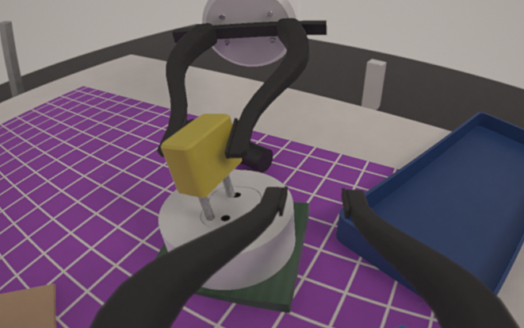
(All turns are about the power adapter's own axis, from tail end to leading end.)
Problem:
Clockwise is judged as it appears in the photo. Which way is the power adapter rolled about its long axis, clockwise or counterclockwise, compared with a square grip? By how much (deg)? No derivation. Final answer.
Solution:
20° clockwise
